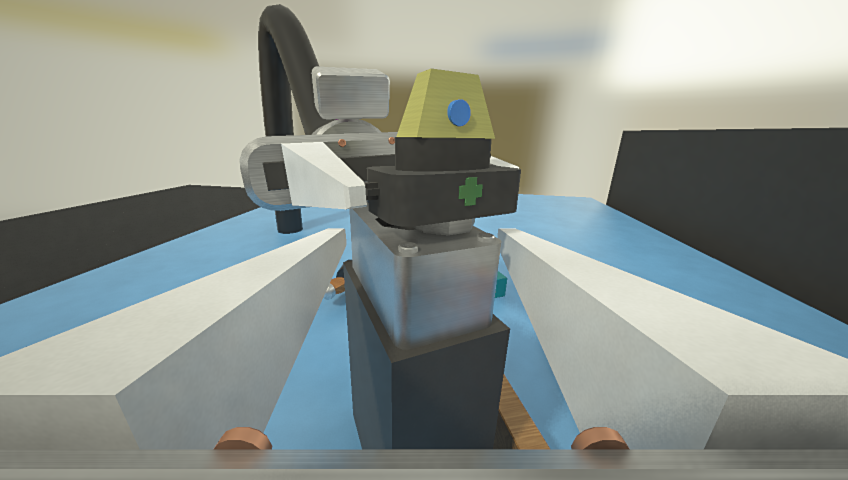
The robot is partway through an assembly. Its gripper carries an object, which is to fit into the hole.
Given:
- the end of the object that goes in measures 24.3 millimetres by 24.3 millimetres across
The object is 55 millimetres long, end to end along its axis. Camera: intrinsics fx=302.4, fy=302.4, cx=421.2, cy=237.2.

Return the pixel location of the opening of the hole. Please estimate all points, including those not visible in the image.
[409, 219]

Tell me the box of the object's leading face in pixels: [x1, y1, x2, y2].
[413, 218, 472, 235]

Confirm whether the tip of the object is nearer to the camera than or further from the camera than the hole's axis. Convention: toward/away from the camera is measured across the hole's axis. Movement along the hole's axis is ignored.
Nearer

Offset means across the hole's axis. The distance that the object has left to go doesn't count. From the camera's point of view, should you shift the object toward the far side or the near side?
The far side

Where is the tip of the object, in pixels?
[442, 226]

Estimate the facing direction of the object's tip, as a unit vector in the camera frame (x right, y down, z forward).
[-0.01, 0.95, 0.31]

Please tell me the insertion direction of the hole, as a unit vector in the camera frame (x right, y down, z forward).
[-0.03, 0.94, 0.33]

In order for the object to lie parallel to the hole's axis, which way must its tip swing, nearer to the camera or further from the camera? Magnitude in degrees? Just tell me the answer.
Further, 1.3°

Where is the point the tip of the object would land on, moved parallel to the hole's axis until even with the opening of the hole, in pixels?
[442, 227]

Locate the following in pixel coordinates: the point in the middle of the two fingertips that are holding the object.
[443, 186]

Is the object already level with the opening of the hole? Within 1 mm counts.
Yes

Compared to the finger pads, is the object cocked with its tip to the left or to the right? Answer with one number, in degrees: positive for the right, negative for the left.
-2.9

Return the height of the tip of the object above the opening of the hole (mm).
1 mm

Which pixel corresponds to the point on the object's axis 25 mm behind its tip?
[445, 162]

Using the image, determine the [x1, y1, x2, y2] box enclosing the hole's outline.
[375, 211, 442, 229]
